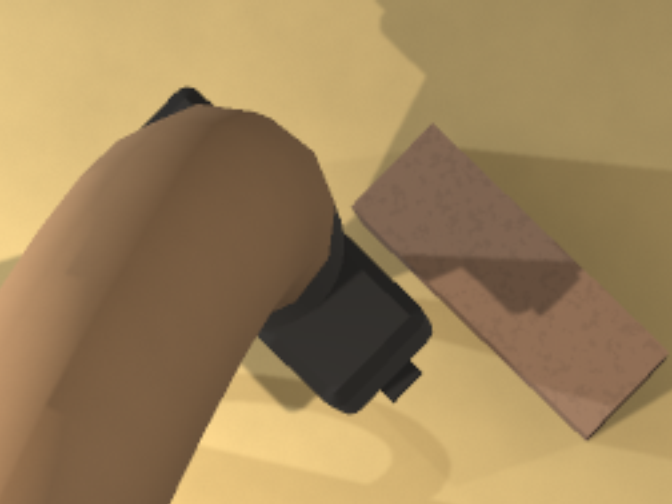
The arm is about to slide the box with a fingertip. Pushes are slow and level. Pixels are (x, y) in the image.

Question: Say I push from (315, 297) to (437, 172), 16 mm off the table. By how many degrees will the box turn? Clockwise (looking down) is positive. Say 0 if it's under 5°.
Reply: 29
